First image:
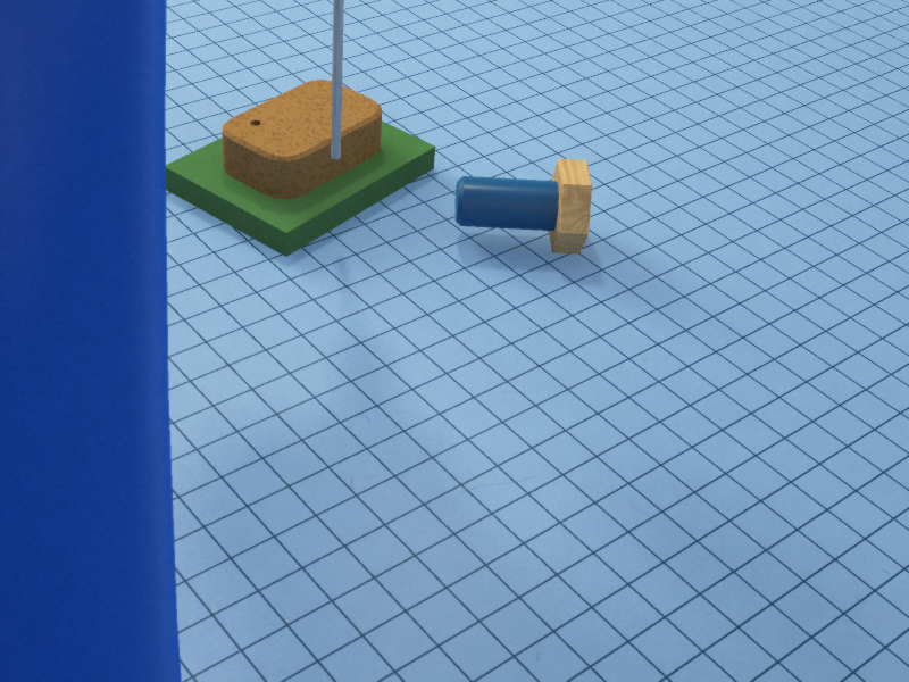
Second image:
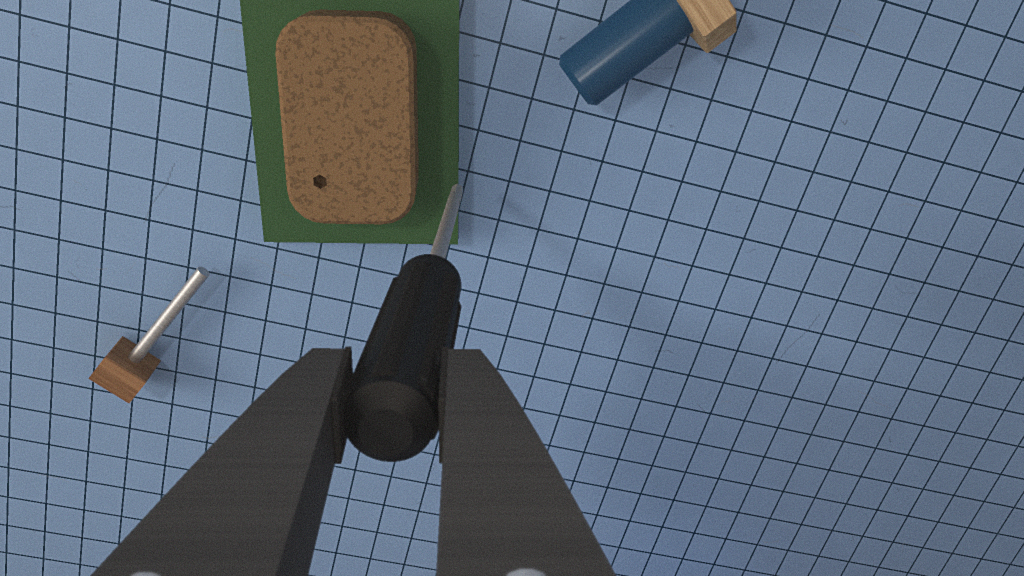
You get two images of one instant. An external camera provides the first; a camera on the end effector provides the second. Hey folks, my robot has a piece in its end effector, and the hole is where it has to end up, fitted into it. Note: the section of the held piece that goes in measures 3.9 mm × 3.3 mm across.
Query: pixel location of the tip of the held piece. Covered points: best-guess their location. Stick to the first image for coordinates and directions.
[335, 157]
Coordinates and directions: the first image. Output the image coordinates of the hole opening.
[255, 122]
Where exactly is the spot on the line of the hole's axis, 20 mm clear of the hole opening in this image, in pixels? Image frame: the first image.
[254, 77]
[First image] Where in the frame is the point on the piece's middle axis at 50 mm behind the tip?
[338, 33]
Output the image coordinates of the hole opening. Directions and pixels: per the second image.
[320, 181]
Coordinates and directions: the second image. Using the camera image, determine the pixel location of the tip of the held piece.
[457, 189]
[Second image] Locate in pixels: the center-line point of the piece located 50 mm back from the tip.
[443, 236]
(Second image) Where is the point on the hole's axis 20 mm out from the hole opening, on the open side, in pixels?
[308, 201]
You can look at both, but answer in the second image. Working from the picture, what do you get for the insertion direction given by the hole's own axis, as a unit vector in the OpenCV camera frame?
[-0.05, -0.41, 0.91]
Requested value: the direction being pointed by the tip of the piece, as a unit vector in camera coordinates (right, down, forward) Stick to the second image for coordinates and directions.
[0.01, -0.36, 0.93]
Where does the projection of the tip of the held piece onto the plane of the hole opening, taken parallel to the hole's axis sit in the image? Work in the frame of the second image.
[457, 186]
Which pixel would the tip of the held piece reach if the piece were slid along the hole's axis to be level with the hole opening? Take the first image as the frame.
[335, 164]
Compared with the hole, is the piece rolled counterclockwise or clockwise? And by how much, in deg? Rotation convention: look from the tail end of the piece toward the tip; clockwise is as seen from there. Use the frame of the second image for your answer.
0°
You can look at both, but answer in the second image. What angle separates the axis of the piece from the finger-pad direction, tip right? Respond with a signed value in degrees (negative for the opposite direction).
3
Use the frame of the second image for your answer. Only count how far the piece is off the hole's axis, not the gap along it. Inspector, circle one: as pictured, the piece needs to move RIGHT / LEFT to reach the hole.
Left
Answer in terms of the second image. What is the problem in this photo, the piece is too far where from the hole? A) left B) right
B
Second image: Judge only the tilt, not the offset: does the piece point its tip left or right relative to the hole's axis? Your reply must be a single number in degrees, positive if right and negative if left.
4
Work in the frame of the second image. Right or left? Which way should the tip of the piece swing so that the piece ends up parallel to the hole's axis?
left
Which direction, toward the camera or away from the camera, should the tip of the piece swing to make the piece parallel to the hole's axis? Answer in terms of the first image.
away
